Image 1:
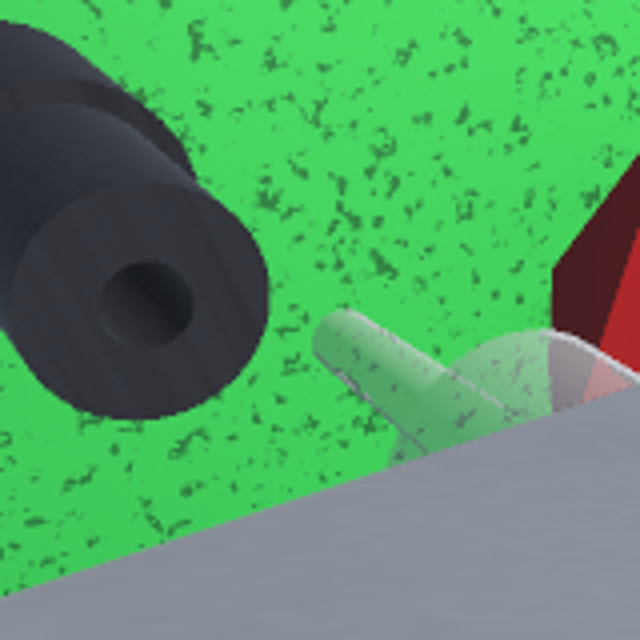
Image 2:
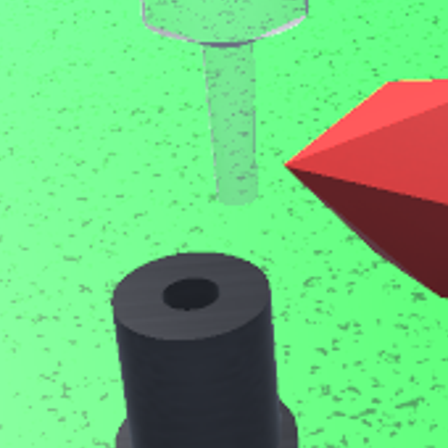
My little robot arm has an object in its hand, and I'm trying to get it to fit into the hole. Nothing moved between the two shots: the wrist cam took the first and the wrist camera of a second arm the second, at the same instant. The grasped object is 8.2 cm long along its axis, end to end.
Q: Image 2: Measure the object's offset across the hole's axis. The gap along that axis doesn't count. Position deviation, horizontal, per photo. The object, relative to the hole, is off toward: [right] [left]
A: Right

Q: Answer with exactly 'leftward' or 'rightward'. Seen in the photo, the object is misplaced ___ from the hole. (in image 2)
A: rightward

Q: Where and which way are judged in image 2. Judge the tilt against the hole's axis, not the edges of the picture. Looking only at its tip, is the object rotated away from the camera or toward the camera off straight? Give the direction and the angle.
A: Toward the camera, 4°

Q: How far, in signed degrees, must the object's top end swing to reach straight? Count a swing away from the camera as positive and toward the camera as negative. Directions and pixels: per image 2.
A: -4°

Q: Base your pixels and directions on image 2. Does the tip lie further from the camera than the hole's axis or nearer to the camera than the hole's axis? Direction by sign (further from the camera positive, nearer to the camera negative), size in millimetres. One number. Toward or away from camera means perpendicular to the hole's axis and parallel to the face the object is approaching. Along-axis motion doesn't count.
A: 10.2

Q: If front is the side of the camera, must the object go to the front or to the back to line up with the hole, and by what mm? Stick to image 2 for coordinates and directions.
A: To the front, 10.2 mm.
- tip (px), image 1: (341, 338)
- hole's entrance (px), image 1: (147, 306)
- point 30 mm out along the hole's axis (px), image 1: (318, 494)
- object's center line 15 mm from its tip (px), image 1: (448, 418)
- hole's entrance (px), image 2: (191, 293)
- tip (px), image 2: (237, 197)
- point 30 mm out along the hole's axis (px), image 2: (165, 51)
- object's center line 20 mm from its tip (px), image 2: (226, 35)
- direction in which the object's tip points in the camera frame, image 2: [0.02, 0.89, 0.47]
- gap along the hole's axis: 6.1 mm
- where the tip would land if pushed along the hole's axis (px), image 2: (241, 241)
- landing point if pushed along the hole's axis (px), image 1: (307, 309)
